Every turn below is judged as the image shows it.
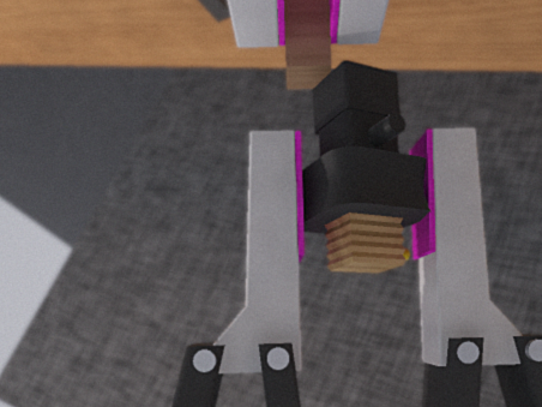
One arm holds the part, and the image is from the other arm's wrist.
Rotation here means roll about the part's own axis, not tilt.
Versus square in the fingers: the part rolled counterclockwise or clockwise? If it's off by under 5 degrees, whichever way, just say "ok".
clockwise
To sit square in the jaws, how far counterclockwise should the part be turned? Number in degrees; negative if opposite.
25.5
